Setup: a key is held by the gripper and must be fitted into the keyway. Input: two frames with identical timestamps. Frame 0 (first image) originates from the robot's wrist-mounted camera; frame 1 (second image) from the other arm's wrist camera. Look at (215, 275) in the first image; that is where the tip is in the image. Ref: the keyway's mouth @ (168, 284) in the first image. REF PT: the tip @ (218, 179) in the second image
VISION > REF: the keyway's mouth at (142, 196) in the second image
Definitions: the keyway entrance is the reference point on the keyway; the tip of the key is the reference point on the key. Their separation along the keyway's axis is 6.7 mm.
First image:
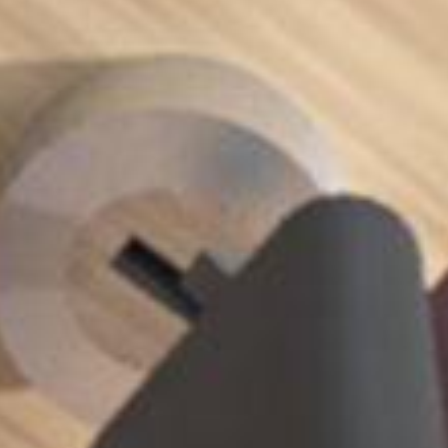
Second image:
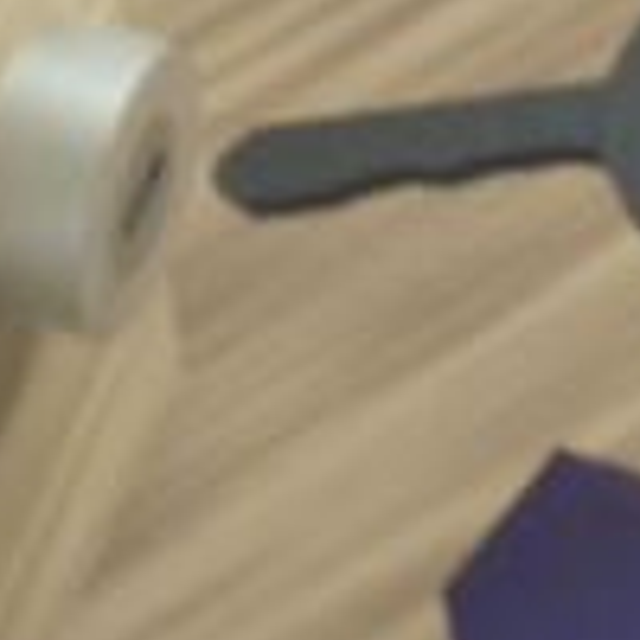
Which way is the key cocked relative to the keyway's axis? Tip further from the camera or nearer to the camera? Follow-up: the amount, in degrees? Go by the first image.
Further, 6°

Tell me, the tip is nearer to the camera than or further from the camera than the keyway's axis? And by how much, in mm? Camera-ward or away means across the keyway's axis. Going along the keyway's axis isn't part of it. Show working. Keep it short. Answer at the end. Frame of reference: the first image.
The first image: tip at (215, 275), keyway at (168, 284)
The second image: tip at (218, 179), keyway at (142, 196)
Let g be the gap along the axis, d the offset away from the first image's camera, and s the offset to the right in the first image
s ≈ 3.0 mm
In the first image it looks -0.9 mm out along the axis: 0.43 g + 0.9 d - 0.02 s = -0.9
In the second image it looks 5.2 mm out along the axis: 0.95 g + 0.3 d = 5.2
Solving: g = 6.8 mm, d = -4.2 mm
Final answer: Nearer, 4.2 mm
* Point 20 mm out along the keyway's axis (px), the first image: (153, 431)
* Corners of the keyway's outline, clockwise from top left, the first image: (132, 232), (230, 302), (202, 334), (105, 265)
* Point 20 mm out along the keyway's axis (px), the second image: (381, 266)
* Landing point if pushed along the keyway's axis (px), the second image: (137, 155)
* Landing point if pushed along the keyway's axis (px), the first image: (218, 230)

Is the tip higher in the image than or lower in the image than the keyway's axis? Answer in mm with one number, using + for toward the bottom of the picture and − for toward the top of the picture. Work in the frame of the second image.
-2.9

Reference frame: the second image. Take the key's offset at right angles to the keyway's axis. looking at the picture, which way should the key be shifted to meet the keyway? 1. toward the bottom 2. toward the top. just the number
1

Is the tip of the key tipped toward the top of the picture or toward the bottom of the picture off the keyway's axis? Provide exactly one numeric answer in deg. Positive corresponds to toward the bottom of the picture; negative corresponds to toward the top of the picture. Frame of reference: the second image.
22

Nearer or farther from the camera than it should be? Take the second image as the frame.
nearer

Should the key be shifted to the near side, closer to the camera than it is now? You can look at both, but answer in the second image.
No
